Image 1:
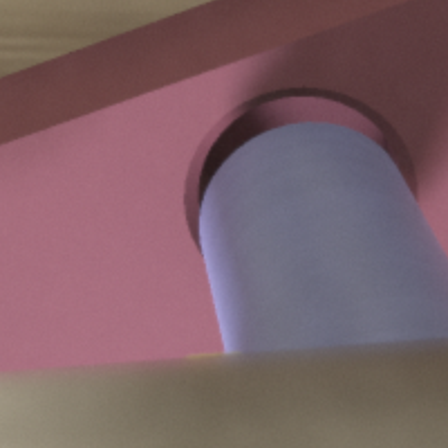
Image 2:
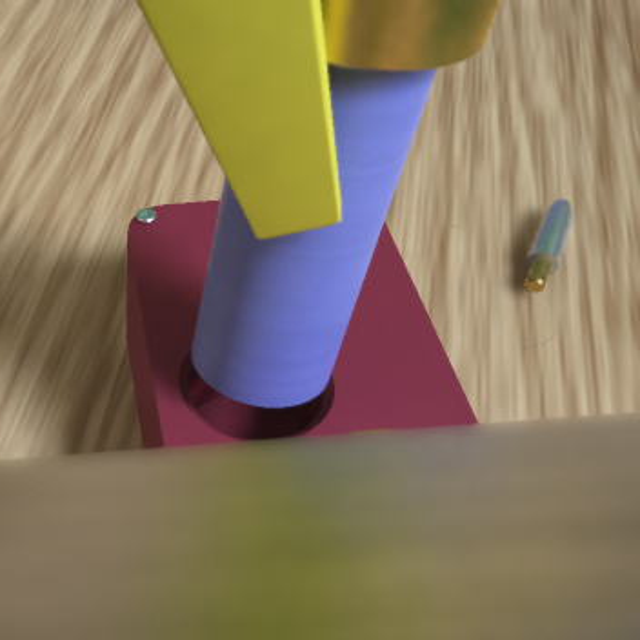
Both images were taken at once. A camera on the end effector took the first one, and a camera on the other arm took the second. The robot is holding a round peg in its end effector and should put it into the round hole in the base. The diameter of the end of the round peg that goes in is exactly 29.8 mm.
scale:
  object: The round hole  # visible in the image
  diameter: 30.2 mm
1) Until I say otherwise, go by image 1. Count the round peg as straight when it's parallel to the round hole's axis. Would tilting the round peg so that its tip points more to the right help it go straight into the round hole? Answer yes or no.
yes

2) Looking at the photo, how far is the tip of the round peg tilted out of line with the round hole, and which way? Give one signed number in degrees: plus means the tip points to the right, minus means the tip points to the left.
-7°

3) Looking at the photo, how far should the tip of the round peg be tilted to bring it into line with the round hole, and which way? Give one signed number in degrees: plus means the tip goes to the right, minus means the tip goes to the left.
7°

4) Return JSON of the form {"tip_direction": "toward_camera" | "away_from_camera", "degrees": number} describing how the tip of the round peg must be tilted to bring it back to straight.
{"tip_direction": "away_from_camera", "degrees": 4}
